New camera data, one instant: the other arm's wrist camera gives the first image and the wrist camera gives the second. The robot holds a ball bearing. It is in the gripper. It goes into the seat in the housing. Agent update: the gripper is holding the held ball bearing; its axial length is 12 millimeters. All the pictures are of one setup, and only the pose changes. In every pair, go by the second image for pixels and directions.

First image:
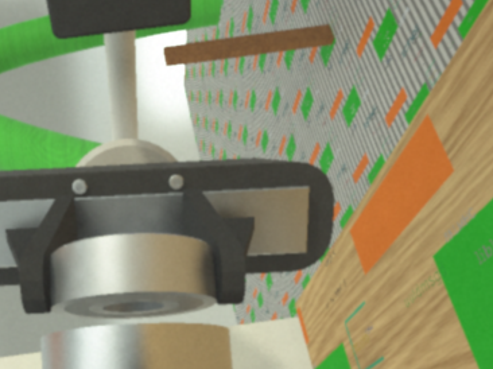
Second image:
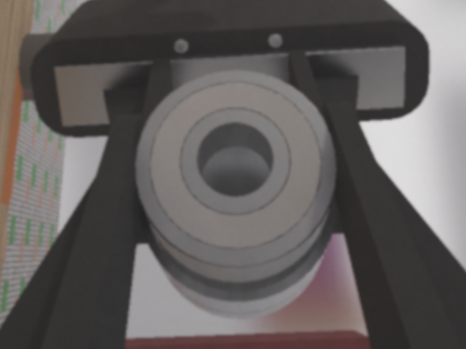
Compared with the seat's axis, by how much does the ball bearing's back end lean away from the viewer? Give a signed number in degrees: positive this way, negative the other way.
0
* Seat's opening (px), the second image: (237, 190)
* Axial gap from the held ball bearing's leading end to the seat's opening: 6.4 mm

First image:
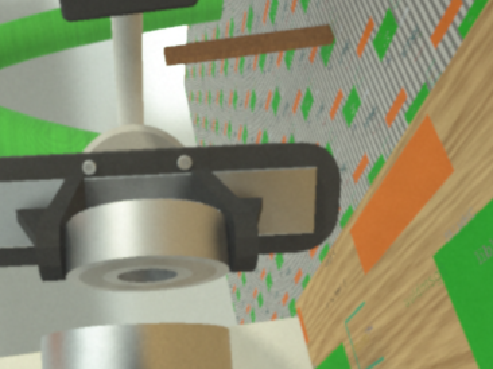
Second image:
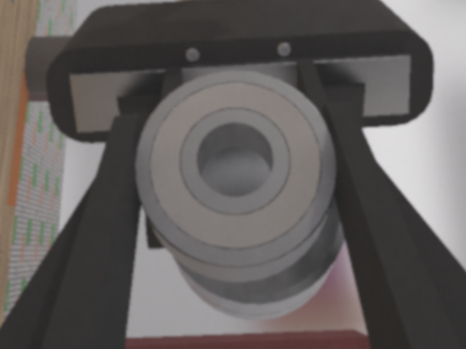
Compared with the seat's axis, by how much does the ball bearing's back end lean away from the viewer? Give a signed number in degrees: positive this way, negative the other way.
0
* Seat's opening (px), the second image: (253, 198)
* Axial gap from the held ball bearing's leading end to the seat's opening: 13.7 mm

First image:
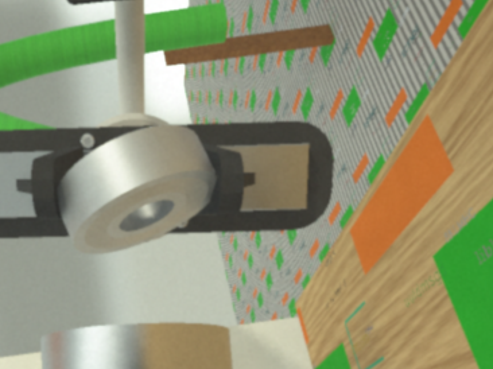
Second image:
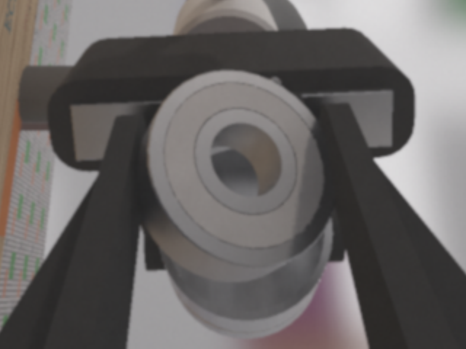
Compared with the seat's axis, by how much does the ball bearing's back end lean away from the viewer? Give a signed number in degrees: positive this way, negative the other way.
-2
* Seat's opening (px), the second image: (244, 222)
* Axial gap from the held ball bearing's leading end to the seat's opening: 28.3 mm

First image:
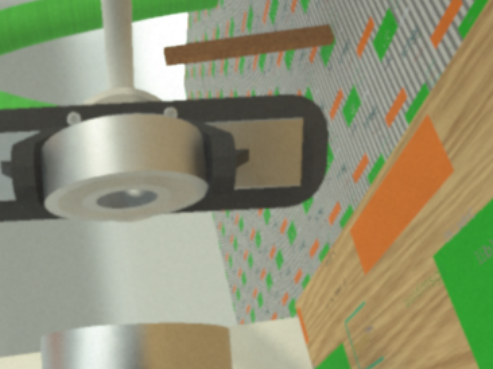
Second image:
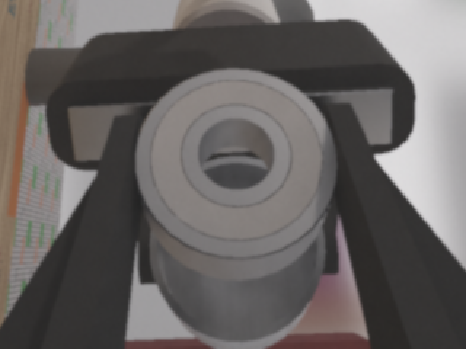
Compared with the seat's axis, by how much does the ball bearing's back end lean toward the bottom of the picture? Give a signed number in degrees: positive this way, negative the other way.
-4
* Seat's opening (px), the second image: (236, 240)
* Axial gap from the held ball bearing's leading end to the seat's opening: 30.8 mm

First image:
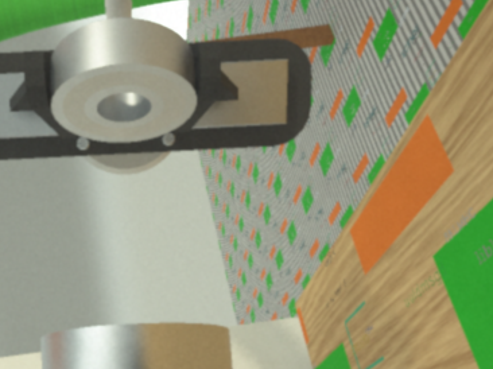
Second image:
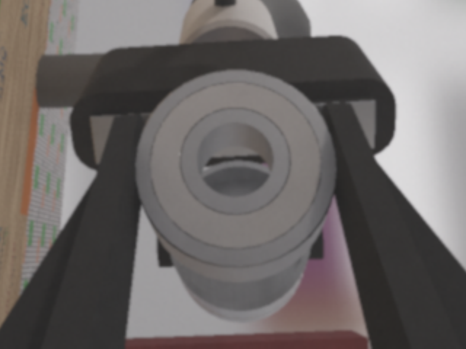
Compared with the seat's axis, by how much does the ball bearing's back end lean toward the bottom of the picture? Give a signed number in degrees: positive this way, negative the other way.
0
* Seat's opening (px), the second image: (239, 230)
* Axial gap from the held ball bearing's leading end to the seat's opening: 59.5 mm
